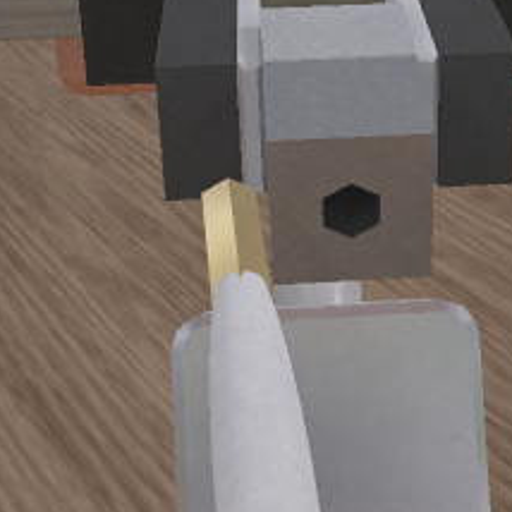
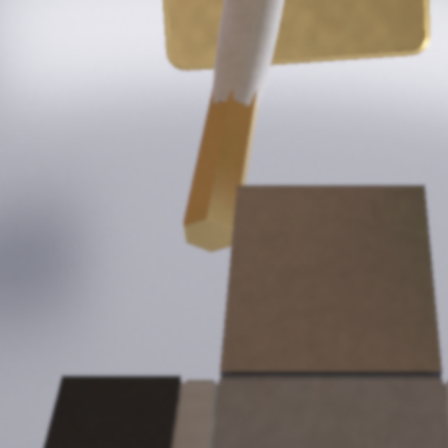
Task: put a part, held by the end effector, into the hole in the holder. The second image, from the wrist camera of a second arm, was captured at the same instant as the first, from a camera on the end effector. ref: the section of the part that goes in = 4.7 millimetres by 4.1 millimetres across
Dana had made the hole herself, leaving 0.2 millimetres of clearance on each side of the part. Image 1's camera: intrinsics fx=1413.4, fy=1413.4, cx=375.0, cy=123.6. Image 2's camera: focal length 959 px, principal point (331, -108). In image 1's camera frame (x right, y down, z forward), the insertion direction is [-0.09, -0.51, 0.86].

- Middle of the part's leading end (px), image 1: (229, 202)
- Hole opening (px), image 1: (351, 211)
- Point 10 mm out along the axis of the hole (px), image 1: (361, 286)
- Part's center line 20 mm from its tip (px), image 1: (250, 370)
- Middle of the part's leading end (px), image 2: (209, 236)
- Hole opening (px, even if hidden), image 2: (331, 243)
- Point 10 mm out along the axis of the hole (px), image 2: (331, 135)
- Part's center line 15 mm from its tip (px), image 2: (236, 91)
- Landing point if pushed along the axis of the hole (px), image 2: (205, 267)
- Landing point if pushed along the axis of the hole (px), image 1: (229, 183)
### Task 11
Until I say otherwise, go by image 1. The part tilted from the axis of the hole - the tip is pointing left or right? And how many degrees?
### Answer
4° left
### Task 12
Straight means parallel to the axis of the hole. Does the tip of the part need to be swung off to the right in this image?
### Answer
Yes.
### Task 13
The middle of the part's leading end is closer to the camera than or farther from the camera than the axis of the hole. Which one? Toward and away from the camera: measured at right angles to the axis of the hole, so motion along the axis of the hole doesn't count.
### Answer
Closer
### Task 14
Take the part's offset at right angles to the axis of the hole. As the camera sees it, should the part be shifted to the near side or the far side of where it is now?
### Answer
the far side
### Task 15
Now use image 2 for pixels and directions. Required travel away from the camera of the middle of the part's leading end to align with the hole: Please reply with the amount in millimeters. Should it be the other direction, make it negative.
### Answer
-4
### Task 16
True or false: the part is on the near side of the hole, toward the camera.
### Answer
False
